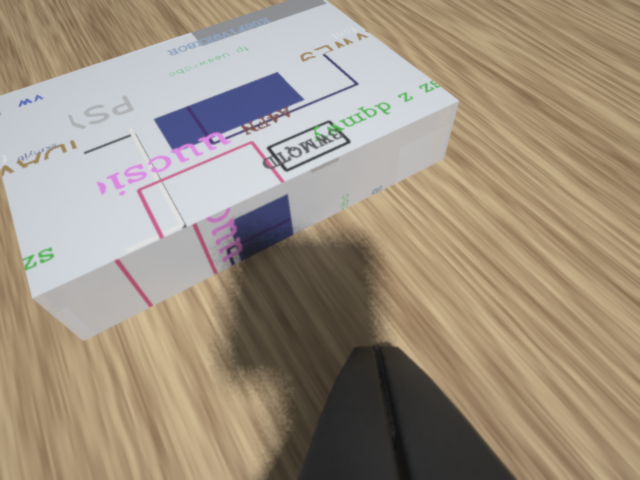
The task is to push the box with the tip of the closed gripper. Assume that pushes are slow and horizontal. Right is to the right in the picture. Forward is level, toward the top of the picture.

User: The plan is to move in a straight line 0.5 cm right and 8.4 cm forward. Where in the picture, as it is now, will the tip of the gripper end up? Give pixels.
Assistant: [373, 131]

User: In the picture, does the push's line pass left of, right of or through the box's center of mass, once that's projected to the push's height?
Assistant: Right of it

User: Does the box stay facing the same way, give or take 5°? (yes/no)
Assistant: no
